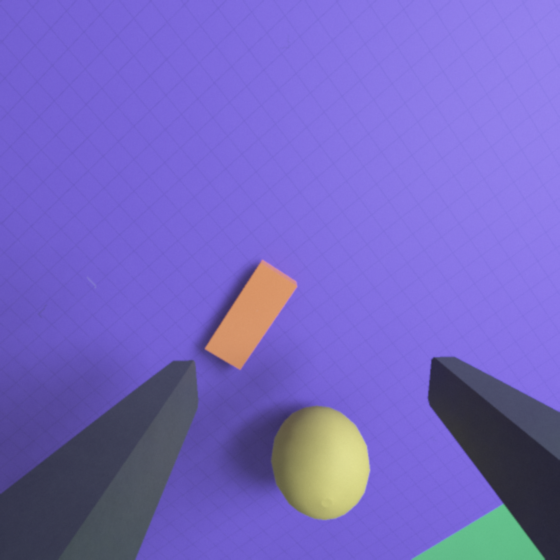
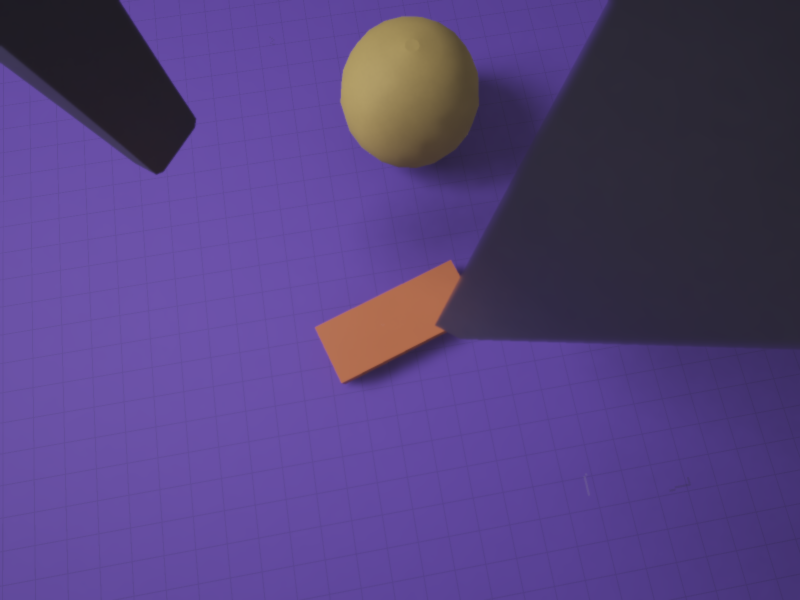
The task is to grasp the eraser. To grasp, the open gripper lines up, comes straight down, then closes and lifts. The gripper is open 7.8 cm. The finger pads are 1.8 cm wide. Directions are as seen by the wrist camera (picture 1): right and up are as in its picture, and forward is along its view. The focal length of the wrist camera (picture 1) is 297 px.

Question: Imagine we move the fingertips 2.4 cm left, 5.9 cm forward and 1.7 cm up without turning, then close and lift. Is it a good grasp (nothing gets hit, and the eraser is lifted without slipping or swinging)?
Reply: Yes.

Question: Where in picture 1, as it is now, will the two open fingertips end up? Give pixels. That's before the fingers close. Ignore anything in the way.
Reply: (183, 313) and (329, 310)
